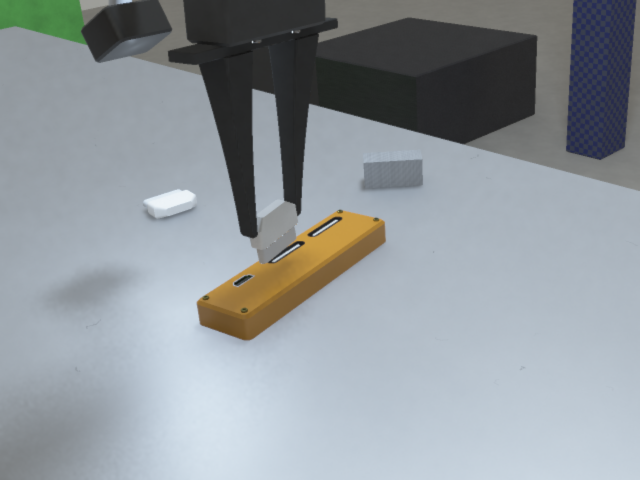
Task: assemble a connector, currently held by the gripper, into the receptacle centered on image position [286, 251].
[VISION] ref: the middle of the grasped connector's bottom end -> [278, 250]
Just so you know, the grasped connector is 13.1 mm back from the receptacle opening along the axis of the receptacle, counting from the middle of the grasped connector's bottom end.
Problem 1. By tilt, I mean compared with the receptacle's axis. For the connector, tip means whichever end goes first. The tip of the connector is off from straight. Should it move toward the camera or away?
toward
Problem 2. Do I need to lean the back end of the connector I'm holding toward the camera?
No.
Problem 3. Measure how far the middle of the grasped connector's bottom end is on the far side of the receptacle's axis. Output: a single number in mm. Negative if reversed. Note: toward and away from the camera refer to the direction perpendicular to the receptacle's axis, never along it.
-23
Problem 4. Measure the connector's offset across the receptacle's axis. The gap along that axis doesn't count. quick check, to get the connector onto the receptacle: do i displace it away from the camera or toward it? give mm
away from the camera, 23 mm
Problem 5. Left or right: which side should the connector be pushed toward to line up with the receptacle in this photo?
right
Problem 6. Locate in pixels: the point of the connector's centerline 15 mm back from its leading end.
[274, 229]
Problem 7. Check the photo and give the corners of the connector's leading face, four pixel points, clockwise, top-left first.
[257, 262], [290, 236], [298, 238], [265, 264]
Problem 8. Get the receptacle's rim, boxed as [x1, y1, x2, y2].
[265, 240, 306, 263]
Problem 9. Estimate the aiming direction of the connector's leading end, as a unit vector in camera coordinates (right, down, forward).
[0.14, 0.85, 0.51]
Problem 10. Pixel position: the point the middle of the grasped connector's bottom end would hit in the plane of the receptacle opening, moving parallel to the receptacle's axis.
[280, 268]
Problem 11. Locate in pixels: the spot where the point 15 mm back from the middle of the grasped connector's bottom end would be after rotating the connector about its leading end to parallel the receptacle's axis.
[275, 228]
